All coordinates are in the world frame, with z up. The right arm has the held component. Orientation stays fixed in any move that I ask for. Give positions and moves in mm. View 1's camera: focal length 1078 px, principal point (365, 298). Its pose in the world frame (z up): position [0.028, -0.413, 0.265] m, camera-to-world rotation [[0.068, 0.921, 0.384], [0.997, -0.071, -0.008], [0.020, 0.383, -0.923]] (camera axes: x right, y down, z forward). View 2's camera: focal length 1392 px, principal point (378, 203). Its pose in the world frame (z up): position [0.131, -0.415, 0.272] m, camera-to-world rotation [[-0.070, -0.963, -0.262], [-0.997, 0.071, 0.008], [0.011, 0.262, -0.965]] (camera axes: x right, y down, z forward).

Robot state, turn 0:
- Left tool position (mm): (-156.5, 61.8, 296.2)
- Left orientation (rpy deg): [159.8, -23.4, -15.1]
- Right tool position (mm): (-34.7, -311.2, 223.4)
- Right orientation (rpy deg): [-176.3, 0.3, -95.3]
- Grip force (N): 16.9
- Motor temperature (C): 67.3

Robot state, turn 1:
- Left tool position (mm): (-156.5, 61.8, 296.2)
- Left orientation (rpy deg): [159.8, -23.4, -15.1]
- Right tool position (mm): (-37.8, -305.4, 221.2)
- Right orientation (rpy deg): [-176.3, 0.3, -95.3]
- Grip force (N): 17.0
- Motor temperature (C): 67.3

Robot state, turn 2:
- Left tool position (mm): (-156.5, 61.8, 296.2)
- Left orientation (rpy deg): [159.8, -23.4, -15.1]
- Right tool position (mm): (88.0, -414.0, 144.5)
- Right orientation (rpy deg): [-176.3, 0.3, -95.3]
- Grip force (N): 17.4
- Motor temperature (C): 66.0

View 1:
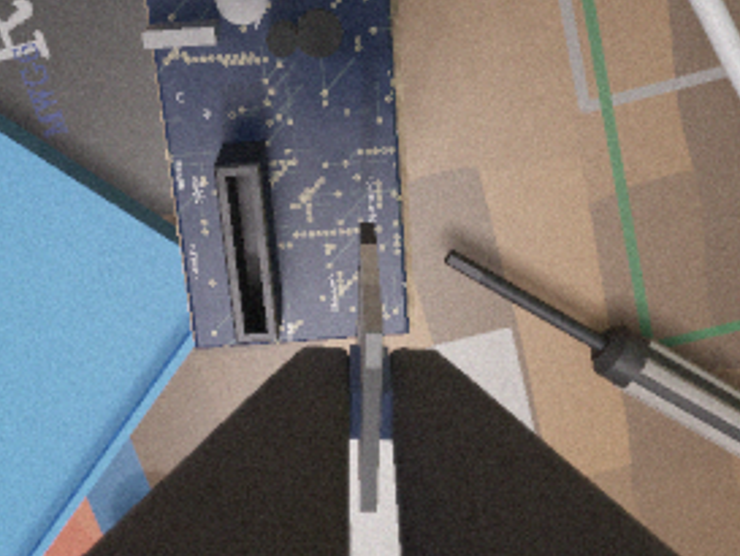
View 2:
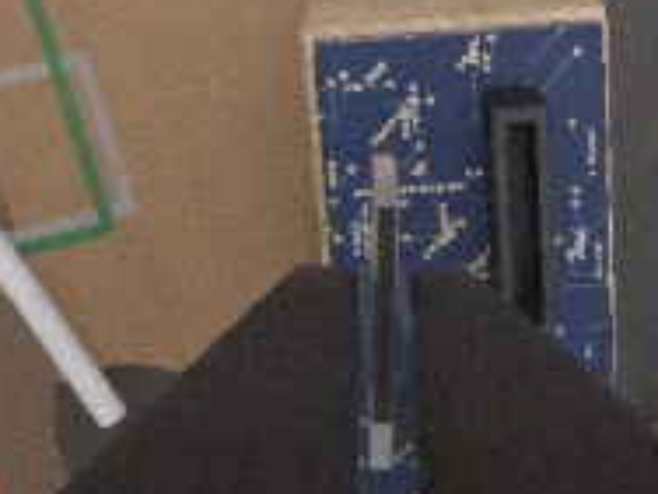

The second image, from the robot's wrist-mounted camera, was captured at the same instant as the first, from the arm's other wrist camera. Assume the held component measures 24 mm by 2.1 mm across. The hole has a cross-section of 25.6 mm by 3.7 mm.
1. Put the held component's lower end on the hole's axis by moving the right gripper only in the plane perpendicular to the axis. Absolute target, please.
(85.4, -431.4, 144.5)
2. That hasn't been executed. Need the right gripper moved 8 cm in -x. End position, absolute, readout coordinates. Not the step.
(8.0, -414.0, 144.5)
